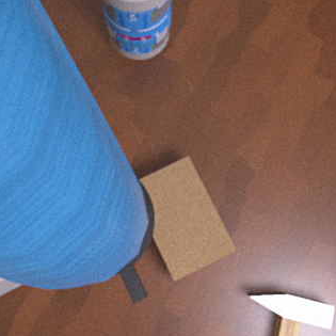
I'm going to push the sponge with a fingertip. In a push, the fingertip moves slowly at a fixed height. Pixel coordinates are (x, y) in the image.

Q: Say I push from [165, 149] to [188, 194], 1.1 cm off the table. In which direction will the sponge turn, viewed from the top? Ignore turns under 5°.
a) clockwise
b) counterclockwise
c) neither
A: a

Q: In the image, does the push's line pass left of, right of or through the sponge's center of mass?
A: Right of it

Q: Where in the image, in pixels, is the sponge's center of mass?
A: [180, 217]

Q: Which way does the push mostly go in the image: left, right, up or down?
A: down
